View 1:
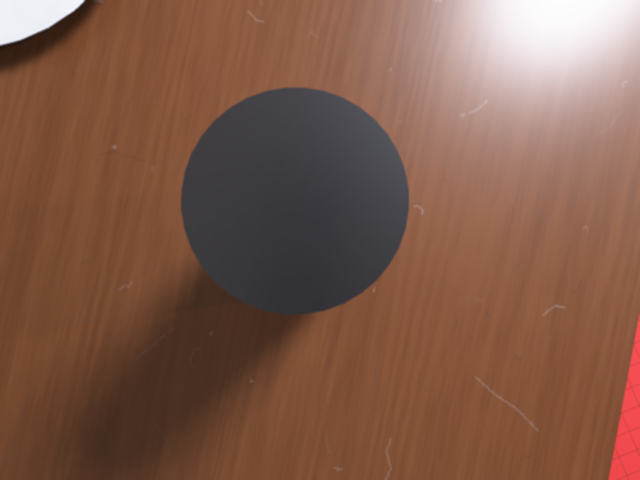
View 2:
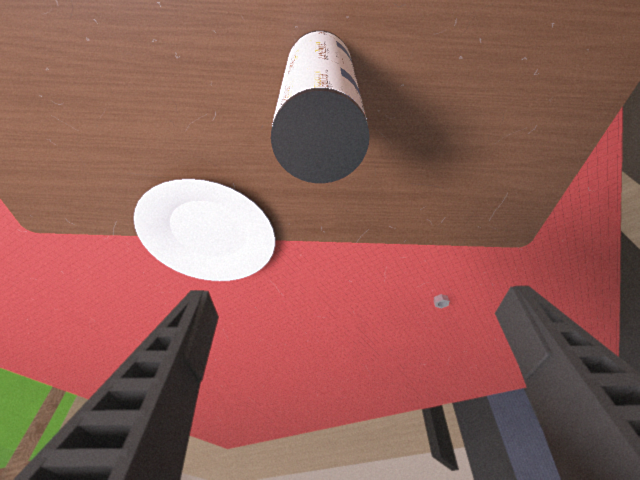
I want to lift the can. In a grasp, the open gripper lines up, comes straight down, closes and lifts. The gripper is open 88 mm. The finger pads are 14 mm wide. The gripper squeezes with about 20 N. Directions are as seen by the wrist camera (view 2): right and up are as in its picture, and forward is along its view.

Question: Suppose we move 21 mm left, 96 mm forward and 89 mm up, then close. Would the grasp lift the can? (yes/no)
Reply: yes

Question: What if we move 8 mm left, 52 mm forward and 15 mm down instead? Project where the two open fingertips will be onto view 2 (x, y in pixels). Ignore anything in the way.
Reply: (233, 314) and (422, 311)

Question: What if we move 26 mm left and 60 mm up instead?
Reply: (130, 108) and (416, 102)
